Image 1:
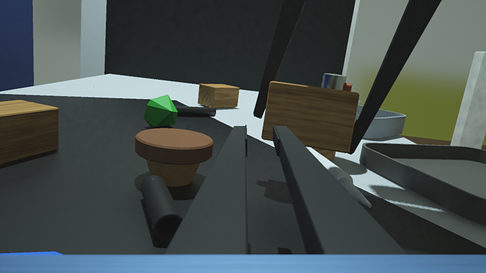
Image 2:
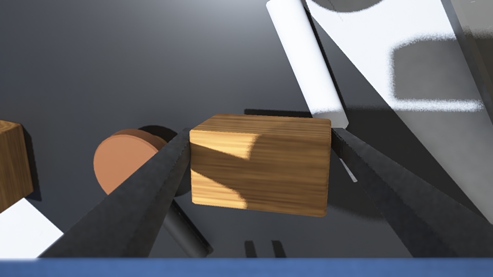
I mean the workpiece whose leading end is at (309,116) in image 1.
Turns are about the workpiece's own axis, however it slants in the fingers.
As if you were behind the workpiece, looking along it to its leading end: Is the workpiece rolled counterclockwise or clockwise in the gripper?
clockwise
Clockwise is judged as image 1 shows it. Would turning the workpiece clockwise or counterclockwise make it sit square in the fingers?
clockwise
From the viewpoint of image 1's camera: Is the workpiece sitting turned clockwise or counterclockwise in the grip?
counterclockwise
